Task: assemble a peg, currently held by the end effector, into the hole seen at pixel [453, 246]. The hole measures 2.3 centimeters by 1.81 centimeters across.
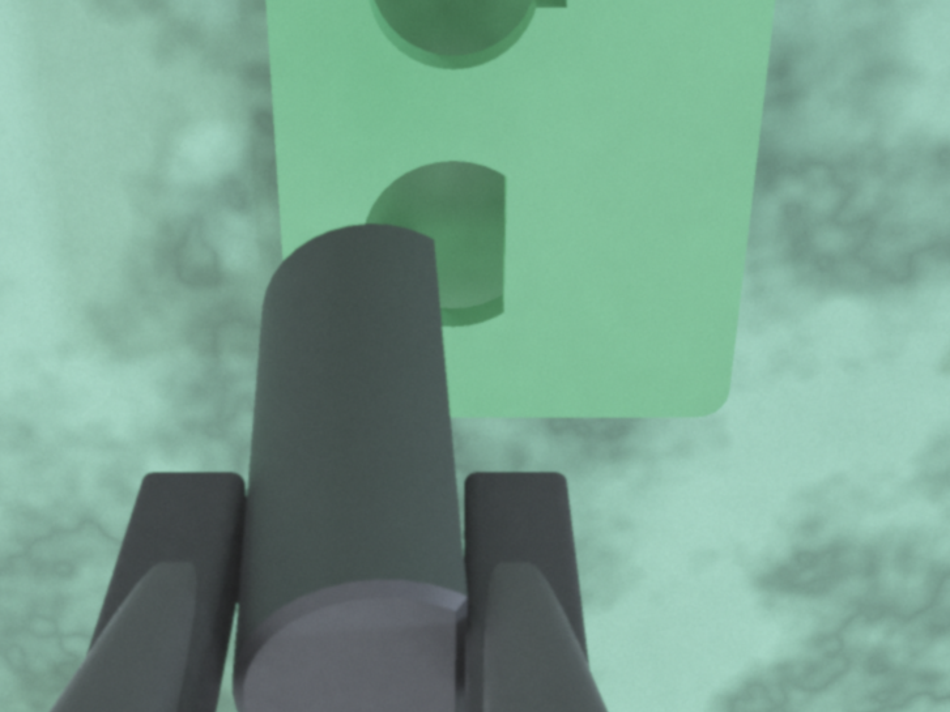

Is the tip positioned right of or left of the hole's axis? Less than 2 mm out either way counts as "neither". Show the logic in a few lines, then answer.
Tip at [371, 314], hole at [453, 246]
Gap along the axis ≈ 33.2 mm
Pushed straight in, it lands at [384, 189]
Its miss has a component of 71.6 px left
Scale that way ≈ 8.01 px/mm
Offset = 71.6 / 8.01 = 8.9 mm
Answer: left
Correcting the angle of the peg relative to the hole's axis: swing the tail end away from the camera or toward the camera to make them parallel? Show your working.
If it were straight, the peg would be seen about 28° from end-on
It's seen about 34° from end-on
Its tail end leans 34 - 28 = 6° away from the camera, so its tip points toward the camera
Answer: toward
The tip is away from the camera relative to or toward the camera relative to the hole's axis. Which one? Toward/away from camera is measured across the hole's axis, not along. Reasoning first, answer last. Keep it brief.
Tip at [371, 314], hole at [453, 246]
Gap along the axis ≈ 33.2 mm
Pushed straight in, it lands at [384, 189]
Its miss has a component of 53.7 px toward the camera
Scale that way ≈ 7.38 px/mm
Offset = 53.7 / 7.38 = 7.3 mm
Answer: toward
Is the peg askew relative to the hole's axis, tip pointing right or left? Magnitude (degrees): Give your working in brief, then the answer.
Tip at [371, 314]
50 mm back along its center line: [381, 672]
If it were straight, that would be at [342, 621]
The difference has a component of 40.1 px right
At about 13.1 px/mm, that's 40.1 / 13.1 = 3.1 mm
Its tail end leans asin(3.1 / 50) = 4° that way, so its tip points left
Answer: left, 4°
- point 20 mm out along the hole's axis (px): [453, 320]
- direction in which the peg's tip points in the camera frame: [-0.06, -0.61, 0.79]
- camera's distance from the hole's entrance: 18.7 cm
